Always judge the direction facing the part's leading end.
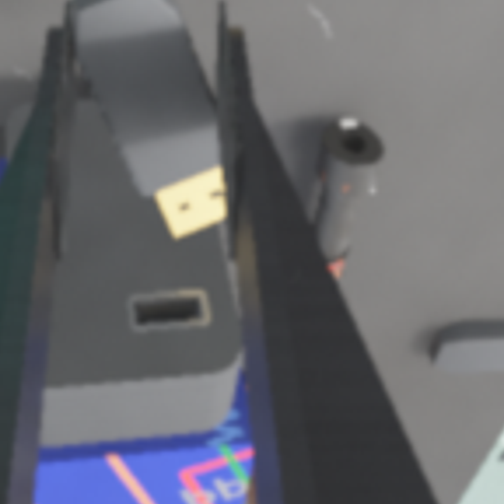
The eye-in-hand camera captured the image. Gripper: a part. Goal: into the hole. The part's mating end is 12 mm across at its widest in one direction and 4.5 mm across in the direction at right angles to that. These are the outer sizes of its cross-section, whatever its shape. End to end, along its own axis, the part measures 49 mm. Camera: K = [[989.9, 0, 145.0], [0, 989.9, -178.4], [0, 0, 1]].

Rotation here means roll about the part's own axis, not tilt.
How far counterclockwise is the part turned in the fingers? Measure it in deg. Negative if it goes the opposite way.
-12
